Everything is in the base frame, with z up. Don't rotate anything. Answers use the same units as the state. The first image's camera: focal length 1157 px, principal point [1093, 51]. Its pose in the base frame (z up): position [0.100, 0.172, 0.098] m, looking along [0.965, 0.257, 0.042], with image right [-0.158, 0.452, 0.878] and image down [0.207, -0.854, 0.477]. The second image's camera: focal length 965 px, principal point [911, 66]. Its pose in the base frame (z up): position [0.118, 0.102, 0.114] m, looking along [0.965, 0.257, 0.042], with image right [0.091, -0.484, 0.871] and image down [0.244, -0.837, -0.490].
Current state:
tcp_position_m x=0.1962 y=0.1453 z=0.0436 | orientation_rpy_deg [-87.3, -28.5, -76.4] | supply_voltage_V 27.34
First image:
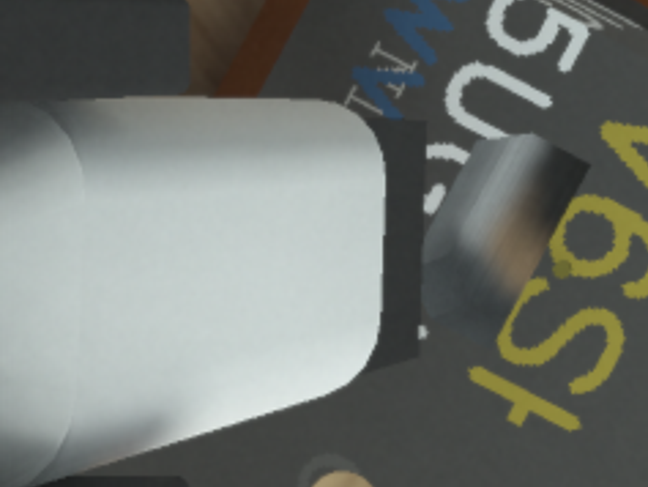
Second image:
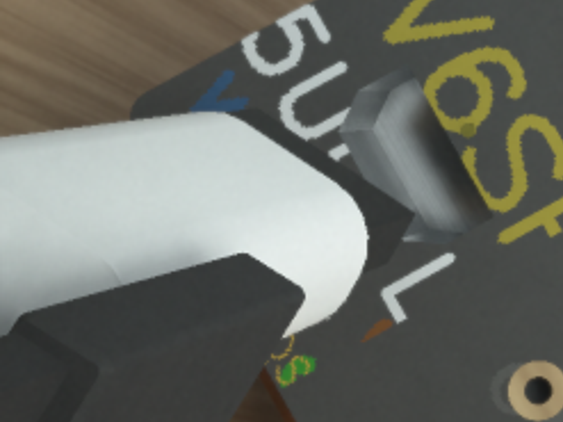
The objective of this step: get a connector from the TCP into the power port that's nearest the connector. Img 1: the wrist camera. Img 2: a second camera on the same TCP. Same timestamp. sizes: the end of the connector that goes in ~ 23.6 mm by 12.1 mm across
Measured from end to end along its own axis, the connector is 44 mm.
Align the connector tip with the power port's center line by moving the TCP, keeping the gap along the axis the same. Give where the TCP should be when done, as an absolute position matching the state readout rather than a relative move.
x=0.1960 y=0.1460 z=0.0493
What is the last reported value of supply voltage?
27.34 V
